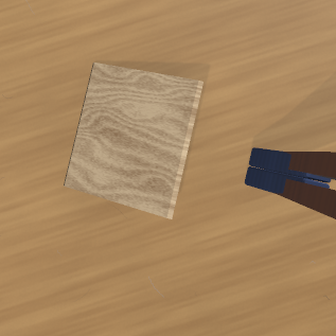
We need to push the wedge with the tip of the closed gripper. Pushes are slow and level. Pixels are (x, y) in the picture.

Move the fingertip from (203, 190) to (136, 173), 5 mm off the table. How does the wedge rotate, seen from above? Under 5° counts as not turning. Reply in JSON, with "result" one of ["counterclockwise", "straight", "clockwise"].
{"result": "clockwise"}
